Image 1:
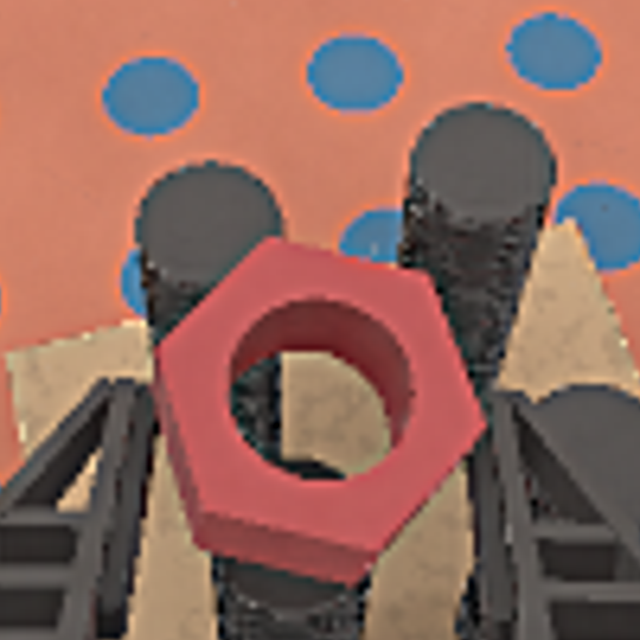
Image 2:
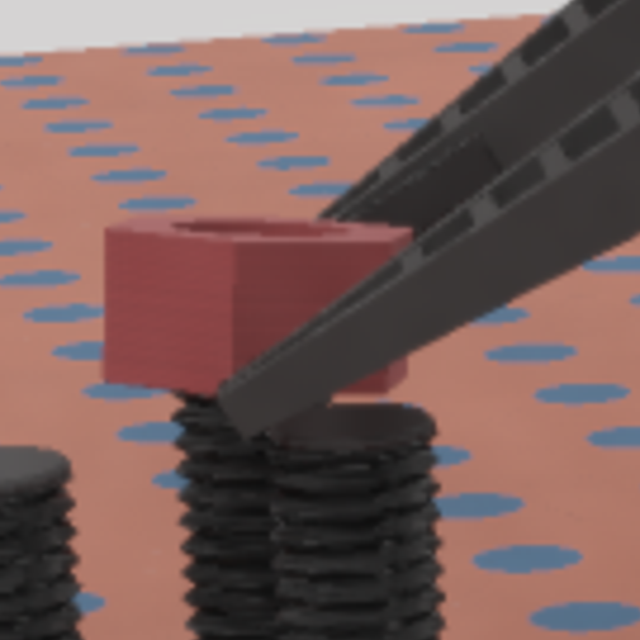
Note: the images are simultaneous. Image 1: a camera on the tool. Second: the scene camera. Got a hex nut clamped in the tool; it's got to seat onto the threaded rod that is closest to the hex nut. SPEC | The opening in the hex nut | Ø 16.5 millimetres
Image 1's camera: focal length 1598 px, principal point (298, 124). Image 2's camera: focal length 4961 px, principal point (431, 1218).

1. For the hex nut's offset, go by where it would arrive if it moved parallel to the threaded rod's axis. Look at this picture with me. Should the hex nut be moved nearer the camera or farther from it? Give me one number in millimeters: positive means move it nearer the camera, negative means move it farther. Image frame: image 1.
+8.3 mm
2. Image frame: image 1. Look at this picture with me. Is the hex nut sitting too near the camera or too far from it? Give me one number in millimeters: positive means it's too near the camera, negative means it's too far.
-8.3 mm
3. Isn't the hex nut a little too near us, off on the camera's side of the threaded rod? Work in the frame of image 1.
No
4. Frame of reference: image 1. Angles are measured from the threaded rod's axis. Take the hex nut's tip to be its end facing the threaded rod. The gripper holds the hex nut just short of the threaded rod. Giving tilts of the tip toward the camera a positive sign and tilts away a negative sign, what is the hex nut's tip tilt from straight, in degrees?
-5°
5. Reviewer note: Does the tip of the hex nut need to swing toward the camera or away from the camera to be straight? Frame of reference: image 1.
The tip needs to swing 5° toward the camera.
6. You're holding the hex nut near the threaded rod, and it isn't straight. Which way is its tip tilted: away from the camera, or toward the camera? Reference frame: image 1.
away
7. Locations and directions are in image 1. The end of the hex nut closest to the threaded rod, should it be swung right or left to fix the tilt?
It should be swung right.
